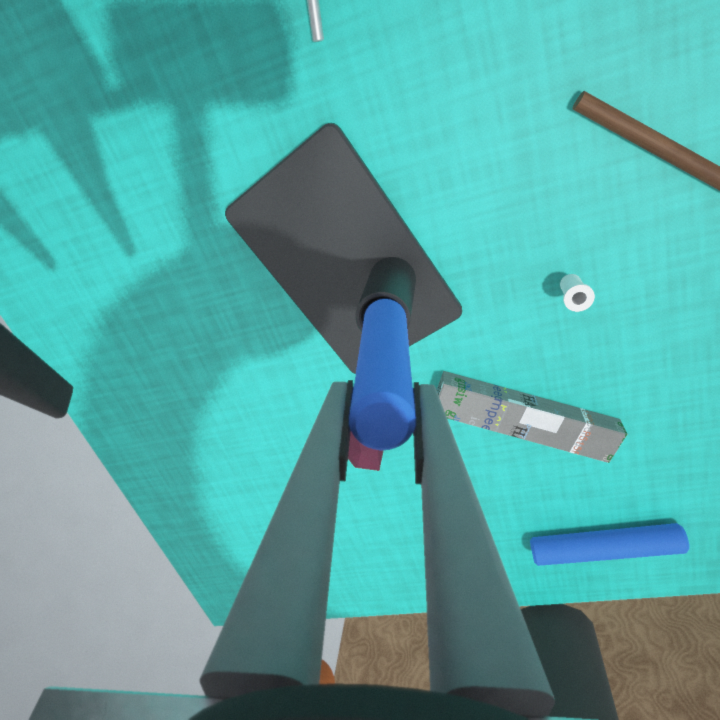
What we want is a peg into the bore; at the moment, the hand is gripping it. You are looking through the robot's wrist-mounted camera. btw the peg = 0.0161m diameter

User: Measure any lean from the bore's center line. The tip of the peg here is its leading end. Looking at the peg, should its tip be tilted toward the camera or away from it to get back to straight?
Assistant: toward
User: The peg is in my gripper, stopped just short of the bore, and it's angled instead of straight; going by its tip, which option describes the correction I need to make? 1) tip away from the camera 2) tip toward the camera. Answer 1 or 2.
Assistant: 2
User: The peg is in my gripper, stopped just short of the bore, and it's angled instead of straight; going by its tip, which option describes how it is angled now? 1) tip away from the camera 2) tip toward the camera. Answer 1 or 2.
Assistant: 1
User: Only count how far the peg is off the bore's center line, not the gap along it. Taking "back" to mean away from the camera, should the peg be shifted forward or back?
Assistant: back
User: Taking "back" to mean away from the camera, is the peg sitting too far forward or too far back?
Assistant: too far forward
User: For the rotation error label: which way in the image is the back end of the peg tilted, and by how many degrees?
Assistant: Right, 4°
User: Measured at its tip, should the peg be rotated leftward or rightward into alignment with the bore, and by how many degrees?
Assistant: Rightward, 4°
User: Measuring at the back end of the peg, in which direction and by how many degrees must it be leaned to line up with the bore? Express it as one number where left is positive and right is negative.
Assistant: +4°
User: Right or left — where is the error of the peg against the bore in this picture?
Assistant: Right
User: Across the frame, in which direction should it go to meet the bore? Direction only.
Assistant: left
